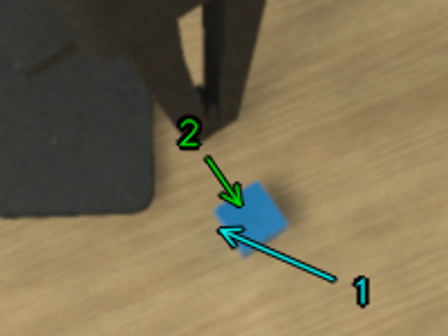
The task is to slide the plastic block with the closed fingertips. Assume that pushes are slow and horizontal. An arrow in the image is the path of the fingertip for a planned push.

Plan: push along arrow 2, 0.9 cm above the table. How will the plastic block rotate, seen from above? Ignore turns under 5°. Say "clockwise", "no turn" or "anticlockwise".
no turn
